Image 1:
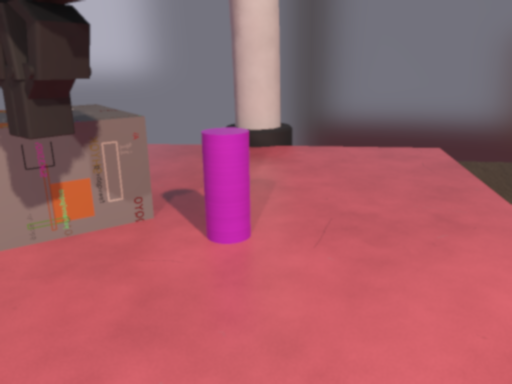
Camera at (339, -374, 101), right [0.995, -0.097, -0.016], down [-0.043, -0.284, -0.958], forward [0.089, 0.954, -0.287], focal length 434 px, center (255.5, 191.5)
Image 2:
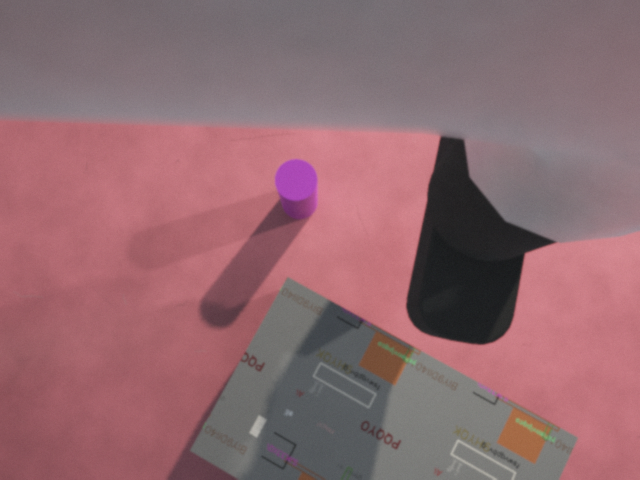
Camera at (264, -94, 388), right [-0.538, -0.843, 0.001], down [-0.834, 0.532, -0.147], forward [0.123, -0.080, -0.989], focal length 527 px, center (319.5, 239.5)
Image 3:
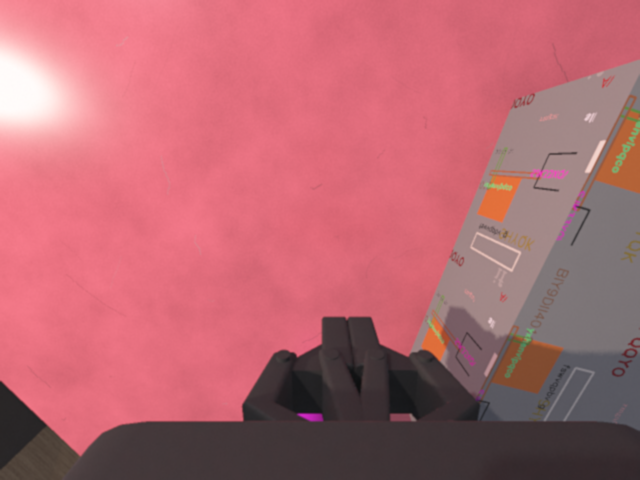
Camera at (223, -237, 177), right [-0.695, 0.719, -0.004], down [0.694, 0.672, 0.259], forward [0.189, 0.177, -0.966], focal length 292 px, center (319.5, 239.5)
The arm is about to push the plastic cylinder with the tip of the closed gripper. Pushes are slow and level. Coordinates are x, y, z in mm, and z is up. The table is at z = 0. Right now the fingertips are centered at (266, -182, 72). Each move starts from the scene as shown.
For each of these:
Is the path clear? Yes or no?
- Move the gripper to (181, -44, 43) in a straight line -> No
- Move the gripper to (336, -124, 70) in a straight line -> Yes
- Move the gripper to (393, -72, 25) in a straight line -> No
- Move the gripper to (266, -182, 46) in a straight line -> Yes
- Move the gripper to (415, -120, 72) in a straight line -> Yes
